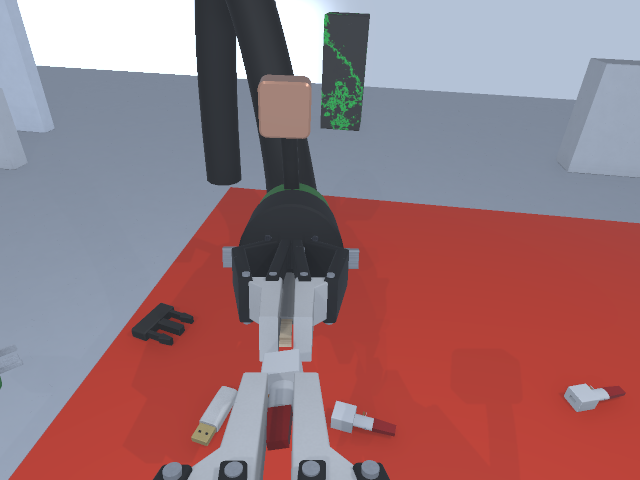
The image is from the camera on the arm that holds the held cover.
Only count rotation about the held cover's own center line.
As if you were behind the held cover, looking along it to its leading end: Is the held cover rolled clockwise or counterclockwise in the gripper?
Counterclockwise
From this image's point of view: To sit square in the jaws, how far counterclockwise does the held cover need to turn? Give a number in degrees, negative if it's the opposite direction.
-9
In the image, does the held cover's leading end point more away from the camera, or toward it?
Away
